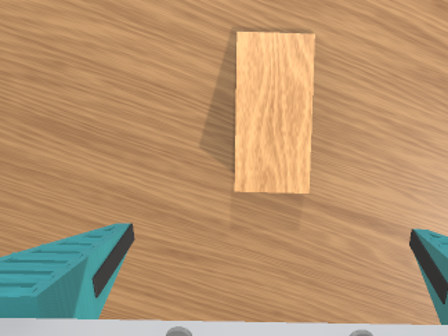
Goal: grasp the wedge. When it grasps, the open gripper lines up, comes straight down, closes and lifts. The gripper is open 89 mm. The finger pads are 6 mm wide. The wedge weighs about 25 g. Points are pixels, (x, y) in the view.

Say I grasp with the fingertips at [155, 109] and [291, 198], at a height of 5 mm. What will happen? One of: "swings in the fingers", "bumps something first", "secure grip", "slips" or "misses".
slips
